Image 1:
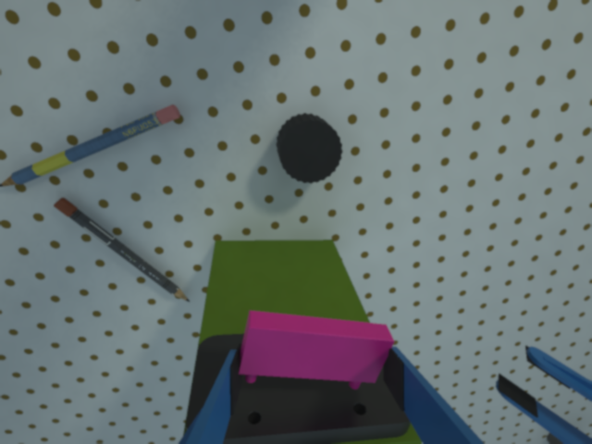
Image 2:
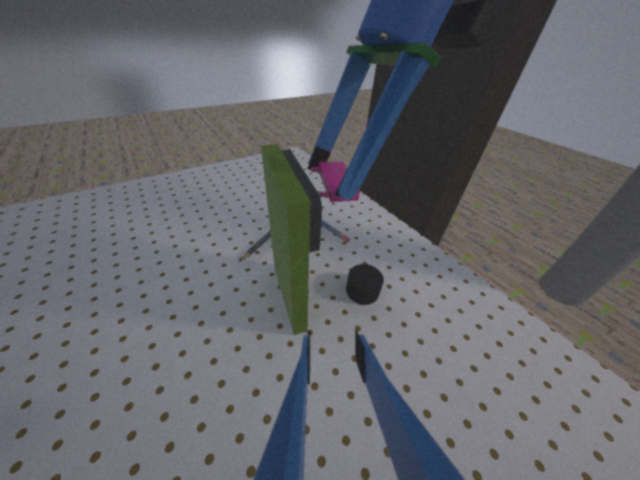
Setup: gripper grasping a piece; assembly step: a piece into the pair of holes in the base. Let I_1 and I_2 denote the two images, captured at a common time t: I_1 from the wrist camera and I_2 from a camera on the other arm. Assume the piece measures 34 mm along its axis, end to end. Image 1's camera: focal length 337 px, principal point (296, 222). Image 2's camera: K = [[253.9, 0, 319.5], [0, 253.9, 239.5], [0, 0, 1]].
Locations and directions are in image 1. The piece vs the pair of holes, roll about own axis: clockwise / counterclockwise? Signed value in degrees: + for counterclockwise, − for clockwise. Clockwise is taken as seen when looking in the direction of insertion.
-1
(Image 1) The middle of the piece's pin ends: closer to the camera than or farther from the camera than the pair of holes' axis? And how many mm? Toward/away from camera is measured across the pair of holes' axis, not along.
farther, 6 mm
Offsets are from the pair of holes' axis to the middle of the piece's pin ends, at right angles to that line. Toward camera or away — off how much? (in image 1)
6 mm away from the camera.
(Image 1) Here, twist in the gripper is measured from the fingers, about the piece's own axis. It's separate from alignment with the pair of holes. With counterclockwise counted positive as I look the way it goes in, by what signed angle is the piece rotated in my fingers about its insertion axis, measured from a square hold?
5°
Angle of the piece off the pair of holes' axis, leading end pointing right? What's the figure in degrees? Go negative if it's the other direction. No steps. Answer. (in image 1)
-9
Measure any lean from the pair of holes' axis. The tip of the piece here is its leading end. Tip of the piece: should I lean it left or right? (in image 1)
Right.
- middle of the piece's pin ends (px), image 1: (303, 382)
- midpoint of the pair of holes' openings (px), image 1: (308, 412)
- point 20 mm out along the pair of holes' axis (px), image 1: (312, 382)
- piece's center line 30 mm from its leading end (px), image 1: (320, 332)
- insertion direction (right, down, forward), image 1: [-0.07, 0.89, 0.45]
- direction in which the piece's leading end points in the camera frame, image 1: [-0.23, 0.88, 0.42]
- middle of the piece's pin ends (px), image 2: (315, 181)
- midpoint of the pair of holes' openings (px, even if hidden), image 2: (303, 177)
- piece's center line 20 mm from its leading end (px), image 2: (336, 180)
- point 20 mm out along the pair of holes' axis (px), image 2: (324, 175)
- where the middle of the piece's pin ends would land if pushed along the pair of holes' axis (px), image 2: (302, 182)
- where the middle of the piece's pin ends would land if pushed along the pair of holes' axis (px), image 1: (301, 400)
